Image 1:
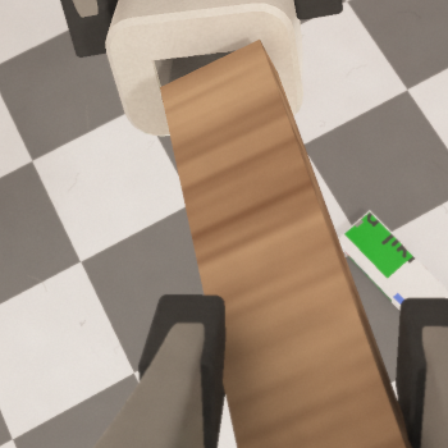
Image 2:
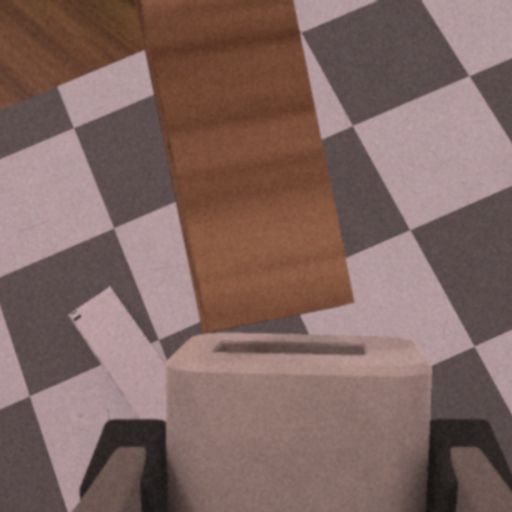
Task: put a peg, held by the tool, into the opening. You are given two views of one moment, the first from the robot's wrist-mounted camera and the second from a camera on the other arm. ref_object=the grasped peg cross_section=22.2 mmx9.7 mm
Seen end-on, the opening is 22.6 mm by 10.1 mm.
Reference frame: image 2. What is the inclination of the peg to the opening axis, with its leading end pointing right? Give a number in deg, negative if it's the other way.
12
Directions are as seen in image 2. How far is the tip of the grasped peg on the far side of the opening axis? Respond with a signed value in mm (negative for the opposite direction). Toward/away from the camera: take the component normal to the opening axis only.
-1.7
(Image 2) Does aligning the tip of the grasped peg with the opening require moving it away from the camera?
yes
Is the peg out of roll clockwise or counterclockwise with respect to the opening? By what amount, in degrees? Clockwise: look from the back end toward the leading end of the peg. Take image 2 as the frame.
counterclockwise, 15°
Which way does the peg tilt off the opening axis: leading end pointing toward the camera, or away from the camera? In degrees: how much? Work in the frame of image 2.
toward, 9°
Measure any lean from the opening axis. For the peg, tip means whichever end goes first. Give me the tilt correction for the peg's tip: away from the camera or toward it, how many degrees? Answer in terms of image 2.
Away from the camera, 9°
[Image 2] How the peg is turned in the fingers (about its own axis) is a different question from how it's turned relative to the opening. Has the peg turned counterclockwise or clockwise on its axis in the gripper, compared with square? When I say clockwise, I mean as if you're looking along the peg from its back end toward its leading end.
counterclockwise
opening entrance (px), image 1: (212, 76)
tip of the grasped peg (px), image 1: (219, 80)
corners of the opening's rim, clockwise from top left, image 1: (153, 61), (262, 49), (269, 90), (164, 102)
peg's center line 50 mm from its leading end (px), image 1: (273, 267)
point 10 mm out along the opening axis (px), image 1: (208, 103)
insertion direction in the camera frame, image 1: [0.01, -0.65, 0.76]
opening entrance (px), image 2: (291, 347)
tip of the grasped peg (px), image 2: (277, 318)
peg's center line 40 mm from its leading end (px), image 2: (224, 61)
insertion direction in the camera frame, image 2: [-0.01, 0.99, 0.16]
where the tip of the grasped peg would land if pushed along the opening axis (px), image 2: (276, 349)
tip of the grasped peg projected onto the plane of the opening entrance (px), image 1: (221, 67)
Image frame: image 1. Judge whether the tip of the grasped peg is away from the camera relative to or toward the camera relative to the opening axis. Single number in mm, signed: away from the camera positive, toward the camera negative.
-2.4
